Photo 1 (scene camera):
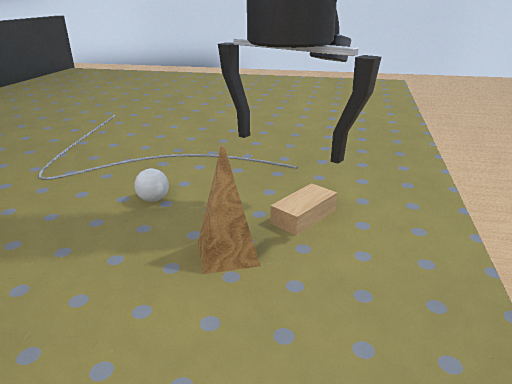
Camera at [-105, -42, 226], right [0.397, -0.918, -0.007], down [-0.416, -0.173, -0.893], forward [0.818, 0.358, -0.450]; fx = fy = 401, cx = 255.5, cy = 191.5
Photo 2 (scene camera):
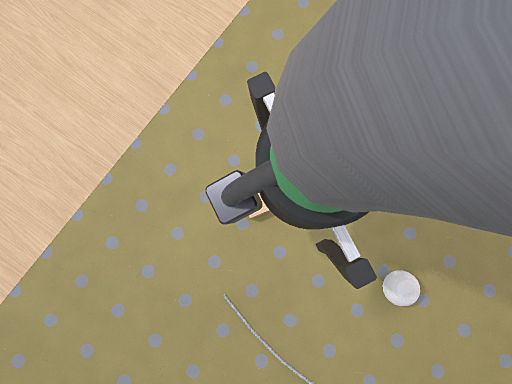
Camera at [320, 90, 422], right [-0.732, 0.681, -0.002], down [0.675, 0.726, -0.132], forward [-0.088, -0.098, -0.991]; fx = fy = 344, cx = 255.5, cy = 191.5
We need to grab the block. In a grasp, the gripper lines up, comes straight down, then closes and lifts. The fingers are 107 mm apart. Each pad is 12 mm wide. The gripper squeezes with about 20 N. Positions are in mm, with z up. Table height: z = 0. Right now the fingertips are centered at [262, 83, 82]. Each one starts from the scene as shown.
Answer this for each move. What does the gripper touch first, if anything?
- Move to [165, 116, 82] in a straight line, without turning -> Nothing
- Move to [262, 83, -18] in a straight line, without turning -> The table
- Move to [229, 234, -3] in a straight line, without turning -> The ball
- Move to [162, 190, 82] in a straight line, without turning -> The pyramid
